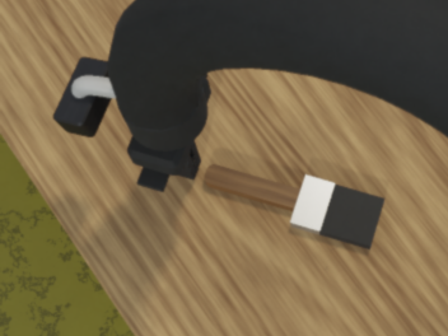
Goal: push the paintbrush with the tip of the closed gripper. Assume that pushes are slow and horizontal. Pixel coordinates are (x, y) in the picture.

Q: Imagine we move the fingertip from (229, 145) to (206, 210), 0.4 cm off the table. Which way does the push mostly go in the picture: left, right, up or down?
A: down

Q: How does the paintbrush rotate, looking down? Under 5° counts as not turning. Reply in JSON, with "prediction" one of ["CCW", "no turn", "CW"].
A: {"prediction": "CCW"}
